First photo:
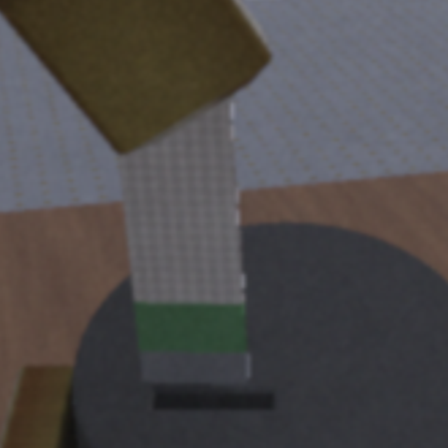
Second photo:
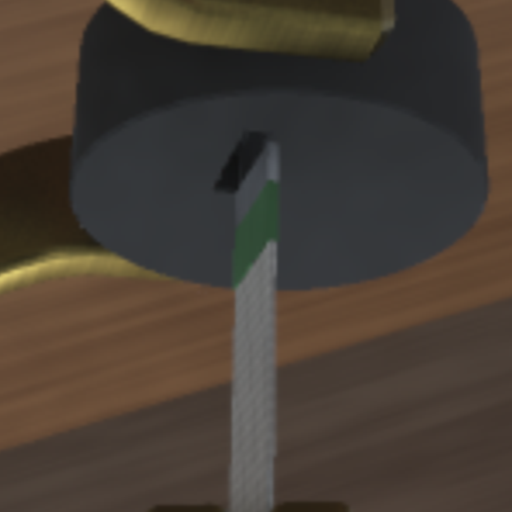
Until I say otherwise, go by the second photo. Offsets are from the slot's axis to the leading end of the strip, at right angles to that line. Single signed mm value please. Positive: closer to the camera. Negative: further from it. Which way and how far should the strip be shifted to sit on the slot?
-1.3
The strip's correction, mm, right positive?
-1.5 mm
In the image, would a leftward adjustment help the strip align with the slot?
Yes
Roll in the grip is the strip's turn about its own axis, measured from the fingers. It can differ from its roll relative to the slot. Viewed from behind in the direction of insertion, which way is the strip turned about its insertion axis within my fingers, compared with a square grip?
Clockwise
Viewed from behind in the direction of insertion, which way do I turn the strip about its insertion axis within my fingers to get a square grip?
Anticlockwise
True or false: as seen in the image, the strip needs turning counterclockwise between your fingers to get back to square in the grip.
True
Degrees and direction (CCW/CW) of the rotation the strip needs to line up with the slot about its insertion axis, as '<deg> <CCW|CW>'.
3 CCW
